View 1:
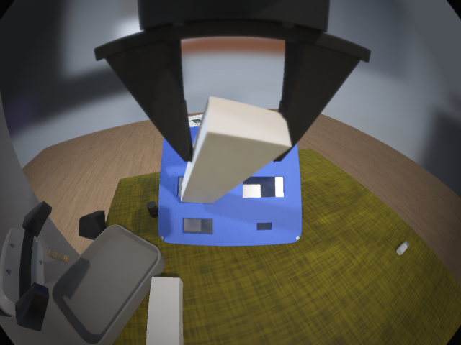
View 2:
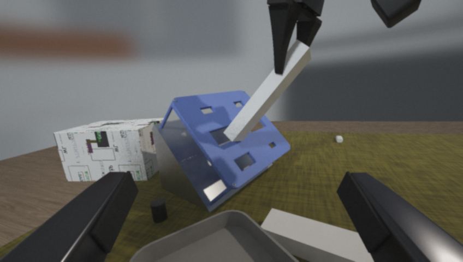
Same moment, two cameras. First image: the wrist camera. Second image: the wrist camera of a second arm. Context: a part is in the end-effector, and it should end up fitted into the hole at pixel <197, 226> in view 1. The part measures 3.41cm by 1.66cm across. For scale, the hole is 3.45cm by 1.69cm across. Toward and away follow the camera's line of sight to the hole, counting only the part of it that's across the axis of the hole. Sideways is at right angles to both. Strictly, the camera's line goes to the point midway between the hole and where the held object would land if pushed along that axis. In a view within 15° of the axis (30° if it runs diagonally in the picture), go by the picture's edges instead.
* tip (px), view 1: (196,195)
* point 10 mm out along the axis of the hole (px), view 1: (195,227)
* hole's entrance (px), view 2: (245,160)
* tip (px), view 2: (233,136)
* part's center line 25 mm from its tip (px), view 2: (245,122)
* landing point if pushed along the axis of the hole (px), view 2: (230,139)
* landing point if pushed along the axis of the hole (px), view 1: (198,195)

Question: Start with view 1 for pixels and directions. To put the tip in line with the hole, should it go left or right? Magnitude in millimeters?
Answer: 0.6 mm left

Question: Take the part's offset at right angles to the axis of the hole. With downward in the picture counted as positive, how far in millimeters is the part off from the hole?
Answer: -34.8 mm

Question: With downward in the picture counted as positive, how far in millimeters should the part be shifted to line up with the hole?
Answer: +34.8 mm

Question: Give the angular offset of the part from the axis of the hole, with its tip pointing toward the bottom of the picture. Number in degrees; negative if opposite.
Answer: 9

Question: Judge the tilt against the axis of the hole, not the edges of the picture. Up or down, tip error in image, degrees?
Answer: Down 9°

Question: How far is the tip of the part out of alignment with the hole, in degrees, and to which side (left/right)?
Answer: 19 degrees, left

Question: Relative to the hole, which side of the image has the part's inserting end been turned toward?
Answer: Left

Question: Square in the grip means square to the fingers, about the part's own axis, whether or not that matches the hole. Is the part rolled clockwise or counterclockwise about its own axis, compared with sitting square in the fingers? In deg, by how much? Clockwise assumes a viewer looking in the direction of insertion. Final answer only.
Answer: 2° counterclockwise

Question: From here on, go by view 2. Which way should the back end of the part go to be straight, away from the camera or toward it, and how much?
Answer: Toward the camera, 21 degrees.

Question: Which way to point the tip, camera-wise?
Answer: Away from the camera.
